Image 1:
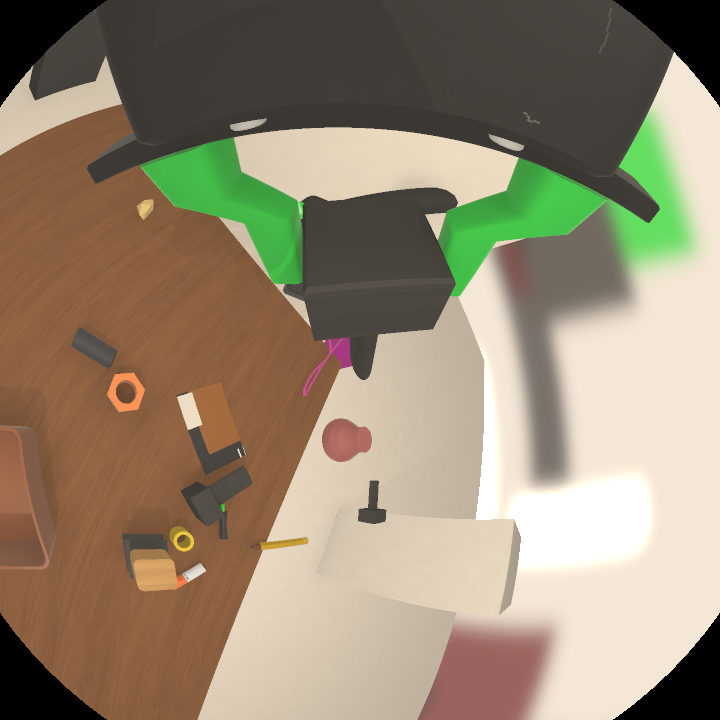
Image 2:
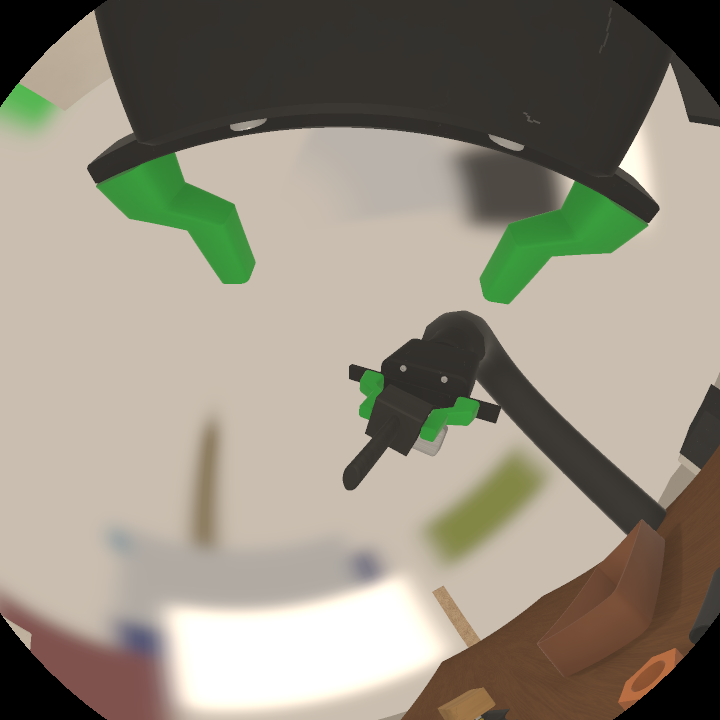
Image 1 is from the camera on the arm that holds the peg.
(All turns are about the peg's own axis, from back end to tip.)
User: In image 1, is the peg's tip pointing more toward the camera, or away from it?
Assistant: away
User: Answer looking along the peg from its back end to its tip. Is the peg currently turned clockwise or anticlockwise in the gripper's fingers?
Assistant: anticlockwise
